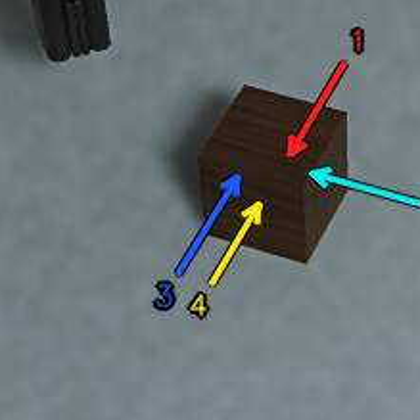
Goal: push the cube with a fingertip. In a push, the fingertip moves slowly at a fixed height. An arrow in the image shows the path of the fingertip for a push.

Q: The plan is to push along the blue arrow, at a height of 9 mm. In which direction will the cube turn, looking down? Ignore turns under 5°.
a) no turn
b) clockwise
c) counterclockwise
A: b

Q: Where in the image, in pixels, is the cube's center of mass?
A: [275, 174]

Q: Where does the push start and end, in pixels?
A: From [178, 273] to [237, 177]
